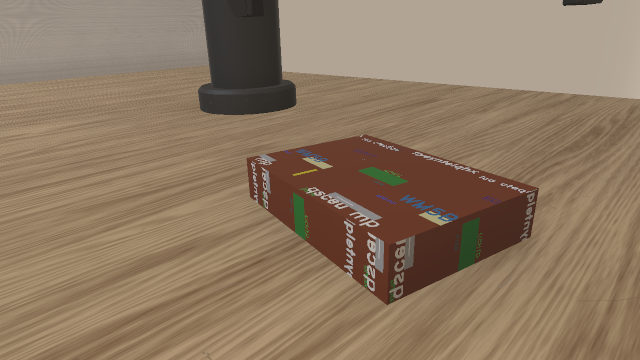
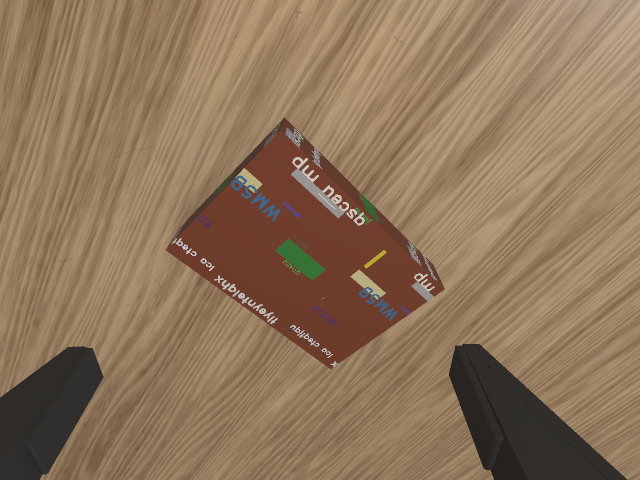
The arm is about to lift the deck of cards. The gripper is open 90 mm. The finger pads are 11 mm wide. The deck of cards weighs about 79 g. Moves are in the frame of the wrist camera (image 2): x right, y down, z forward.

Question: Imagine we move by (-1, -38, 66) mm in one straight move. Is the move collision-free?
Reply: No
